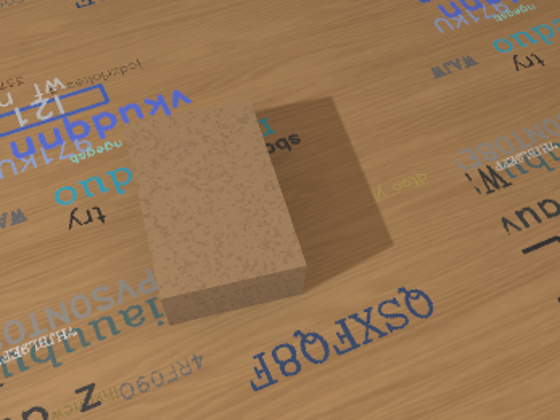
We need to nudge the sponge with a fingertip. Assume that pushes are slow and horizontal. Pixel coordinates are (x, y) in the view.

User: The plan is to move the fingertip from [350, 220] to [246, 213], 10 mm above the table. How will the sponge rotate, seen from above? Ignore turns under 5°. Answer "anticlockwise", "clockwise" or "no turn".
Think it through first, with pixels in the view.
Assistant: In the view, it goes mostly left.
The center of mass is at [211, 208]. Projected to the push's height, it's at [212, 213].
The push's line passes through the center of mass.
Pushing left, through the center of mass, slides it with almost no turn.
Answer: no turn
